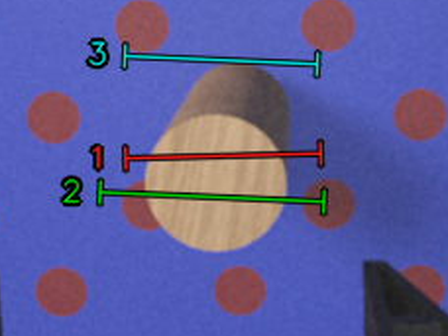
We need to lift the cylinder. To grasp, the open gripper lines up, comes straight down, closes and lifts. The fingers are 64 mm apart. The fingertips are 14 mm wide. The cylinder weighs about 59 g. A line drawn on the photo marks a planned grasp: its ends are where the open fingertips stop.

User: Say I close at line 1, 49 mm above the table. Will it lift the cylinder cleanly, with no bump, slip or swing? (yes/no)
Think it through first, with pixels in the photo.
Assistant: Open fingertips: (125, 158) and (320, 153)
Way in: clear.
The fingers overlap it by 24 mm from their tips.
Width at the pads: 40 mm
Once gripped, the pads press on it head-on.
Weight: about 59 g
Center of mass: (228, 143), 0 mm horizontally from the middle of where it's gripped
The pads can hold that.
Answer: yes
